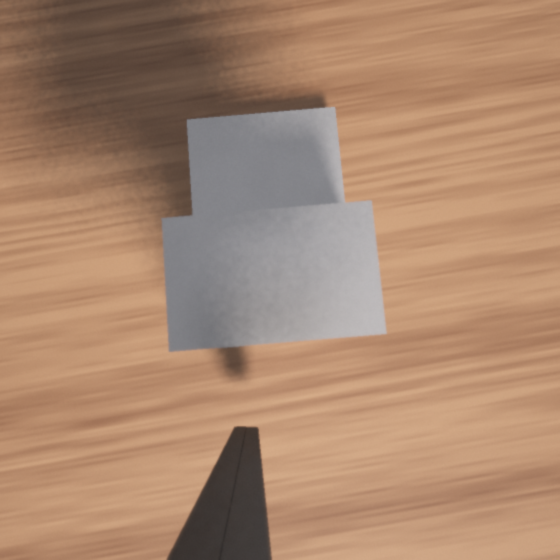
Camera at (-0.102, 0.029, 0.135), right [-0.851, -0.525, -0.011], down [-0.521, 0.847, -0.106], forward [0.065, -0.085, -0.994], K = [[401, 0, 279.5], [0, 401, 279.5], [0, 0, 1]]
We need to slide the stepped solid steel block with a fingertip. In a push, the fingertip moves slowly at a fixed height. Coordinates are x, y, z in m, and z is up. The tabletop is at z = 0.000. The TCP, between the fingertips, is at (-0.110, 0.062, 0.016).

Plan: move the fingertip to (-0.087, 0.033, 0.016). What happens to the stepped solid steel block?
It slides, and turns clockwise by about 10° (seen from above).

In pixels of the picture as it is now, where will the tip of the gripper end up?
(233, 307)

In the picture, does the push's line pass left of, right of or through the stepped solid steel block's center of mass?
Left of it
